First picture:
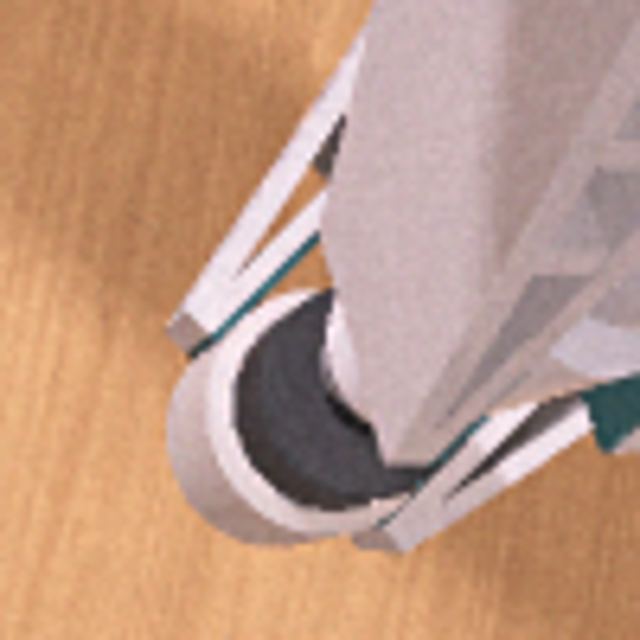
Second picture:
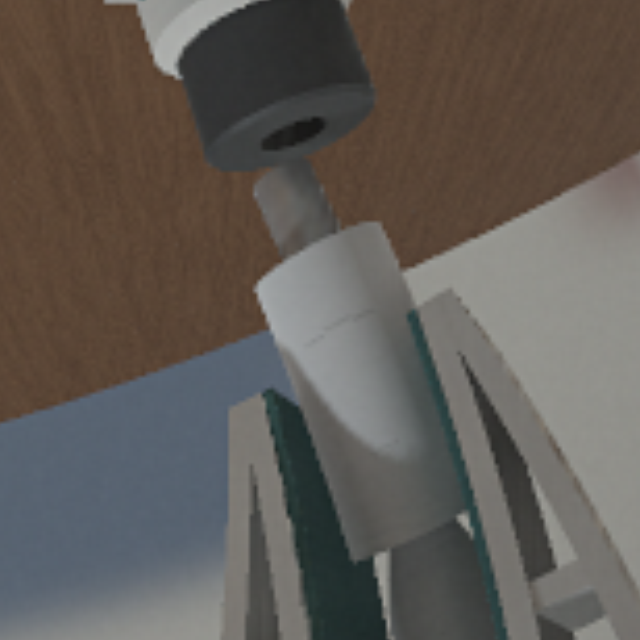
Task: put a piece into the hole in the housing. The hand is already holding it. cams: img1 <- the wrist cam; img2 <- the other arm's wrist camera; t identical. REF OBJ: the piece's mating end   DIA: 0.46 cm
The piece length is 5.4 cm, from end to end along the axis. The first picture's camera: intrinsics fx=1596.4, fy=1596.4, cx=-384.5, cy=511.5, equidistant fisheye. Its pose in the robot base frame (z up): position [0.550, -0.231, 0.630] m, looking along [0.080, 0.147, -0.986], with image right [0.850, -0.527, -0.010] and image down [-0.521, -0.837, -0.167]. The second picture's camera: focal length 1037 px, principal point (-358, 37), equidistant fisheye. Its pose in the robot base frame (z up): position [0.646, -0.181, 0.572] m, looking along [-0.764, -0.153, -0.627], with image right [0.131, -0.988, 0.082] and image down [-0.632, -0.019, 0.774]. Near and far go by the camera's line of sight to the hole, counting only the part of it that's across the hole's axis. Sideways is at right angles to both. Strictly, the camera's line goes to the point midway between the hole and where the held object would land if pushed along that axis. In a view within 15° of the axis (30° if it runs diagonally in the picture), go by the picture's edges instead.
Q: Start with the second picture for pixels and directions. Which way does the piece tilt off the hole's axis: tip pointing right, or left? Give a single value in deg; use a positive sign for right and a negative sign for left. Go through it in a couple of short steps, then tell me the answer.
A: Tip at (280, 174)
30 mm back along its center line: (438, 585)
If it were straight, that would be at (374, 606)
The difference has a component of 66.9 px right
At about 15.33 px/mm, that's 66.9 / 15.33 = 4.4 mm
Its back end leans asin(4.4 / 30) = 8° that way, so its tip points left
Final answer: -8
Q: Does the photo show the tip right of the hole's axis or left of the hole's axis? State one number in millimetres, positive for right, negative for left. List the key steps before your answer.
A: Tip at (280, 174), hole at (293, 134)
Gap along the axis ≈ 2.6 mm
Pushed straight in, it lands at (270, 141)
Its miss has a component of 24.5 px left
Scale that way ≈ 13.68 px/mm
Offset = 24.5 / 13.68 = 1.8 mm
Final answer: -1.8
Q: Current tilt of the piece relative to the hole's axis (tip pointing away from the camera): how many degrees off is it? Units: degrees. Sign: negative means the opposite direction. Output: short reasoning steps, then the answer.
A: If it were straight, the piece would be seen about 75° from end-on
It's seen about 73° from end-on
Its back end leans 75 - 73 = 2° towards the camera, so its tip points away from the camera
Final answer: +2
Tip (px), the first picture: (351, 369)
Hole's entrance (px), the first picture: (364, 391)
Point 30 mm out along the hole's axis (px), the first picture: (569, 288)
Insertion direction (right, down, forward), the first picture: [0.14, 0.08, 0.99]
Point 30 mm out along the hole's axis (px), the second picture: (395, 560)
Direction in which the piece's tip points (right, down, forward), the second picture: [-0.16, -0.79, 0.59]
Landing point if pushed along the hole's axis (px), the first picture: (339, 376)
